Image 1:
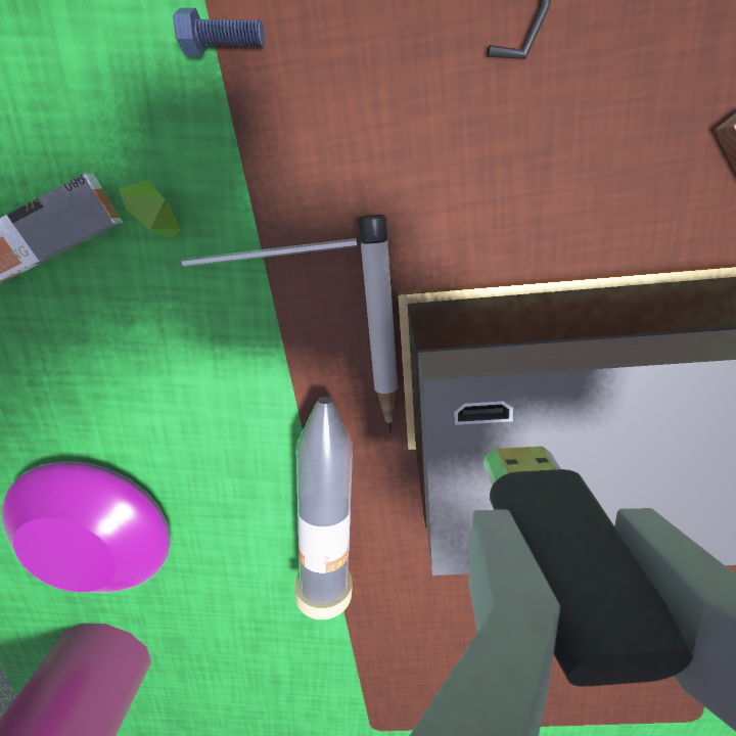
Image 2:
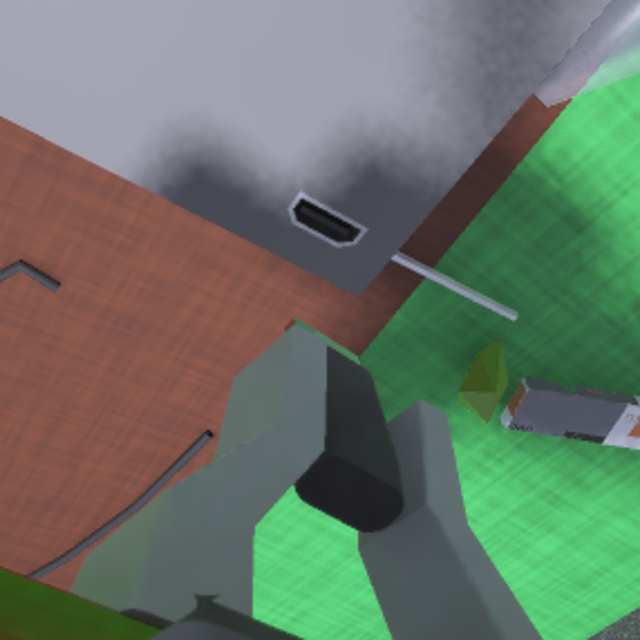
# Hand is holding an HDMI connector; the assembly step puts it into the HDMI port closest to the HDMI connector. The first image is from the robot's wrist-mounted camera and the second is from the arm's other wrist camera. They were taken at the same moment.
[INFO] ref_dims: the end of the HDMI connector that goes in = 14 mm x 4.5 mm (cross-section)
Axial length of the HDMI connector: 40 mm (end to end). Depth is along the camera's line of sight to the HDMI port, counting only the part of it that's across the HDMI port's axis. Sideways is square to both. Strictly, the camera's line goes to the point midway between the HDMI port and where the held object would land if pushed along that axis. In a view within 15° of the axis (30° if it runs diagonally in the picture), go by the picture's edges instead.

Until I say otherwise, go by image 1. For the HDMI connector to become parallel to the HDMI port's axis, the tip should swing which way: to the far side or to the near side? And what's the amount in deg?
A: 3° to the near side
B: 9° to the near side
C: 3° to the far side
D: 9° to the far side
D
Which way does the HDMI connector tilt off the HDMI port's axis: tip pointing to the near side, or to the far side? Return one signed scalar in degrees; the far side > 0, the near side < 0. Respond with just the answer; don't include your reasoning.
-9
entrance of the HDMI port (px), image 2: [325, 223]
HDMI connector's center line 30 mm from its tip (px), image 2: [341, 451]
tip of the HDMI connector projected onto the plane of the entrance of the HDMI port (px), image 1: [485, 390]
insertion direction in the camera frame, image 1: [0.04, -0.40, 0.92]
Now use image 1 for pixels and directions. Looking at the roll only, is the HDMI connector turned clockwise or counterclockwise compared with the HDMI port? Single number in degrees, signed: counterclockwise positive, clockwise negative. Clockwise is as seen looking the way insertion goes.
-5
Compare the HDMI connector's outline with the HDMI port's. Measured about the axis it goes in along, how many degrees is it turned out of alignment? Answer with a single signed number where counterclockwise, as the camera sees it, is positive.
-5 degrees
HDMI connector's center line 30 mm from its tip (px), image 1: [590, 595]
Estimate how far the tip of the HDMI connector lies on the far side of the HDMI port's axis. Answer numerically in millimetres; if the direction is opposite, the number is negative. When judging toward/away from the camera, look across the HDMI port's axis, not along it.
-6.4
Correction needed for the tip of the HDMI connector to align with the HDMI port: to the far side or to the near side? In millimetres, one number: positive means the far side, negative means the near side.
6.4
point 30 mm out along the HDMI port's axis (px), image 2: [343, 318]
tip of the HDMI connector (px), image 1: [517, 454]
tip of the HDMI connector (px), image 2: [318, 345]
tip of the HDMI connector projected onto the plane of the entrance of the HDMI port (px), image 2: [303, 247]
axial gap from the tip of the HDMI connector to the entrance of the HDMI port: 29.9 mm
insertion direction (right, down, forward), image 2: [-0.12, -0.60, 0.79]
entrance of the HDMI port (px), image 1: [483, 412]
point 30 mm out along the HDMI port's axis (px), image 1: [513, 481]
